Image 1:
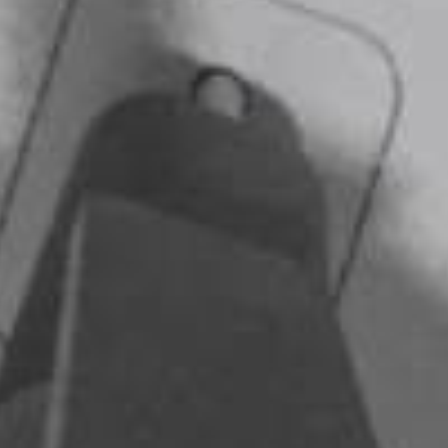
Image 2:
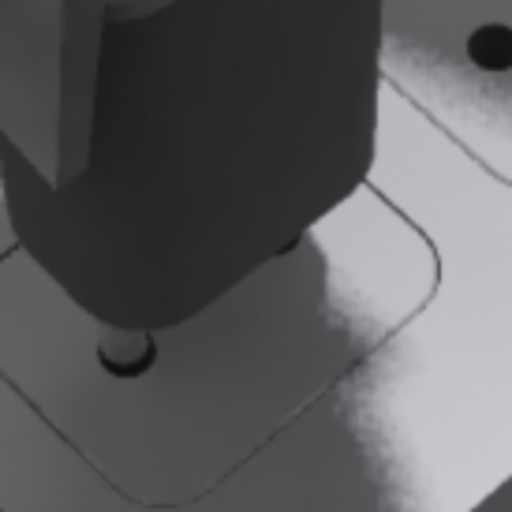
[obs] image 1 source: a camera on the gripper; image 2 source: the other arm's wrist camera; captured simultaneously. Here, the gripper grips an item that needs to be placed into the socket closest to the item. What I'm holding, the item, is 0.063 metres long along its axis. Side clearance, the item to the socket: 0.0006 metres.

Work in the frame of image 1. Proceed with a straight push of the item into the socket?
No. Turn the item 2 degrees anticlockwise, as seen from its back end. Then push it straight in.
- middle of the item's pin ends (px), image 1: [186, 192]
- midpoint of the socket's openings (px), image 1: [187, 193]
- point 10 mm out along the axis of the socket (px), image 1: [177, 245]
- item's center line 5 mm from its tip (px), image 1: [181, 217]
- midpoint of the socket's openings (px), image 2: [200, 290]
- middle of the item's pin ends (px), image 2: [200, 287]
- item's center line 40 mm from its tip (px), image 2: [182, 28]
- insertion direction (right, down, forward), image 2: [0.00, 0.31, 0.95]
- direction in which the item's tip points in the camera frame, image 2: [0.00, 0.31, 0.95]
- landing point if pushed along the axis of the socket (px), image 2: [200, 288]
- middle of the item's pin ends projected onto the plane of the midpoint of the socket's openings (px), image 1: [186, 191]
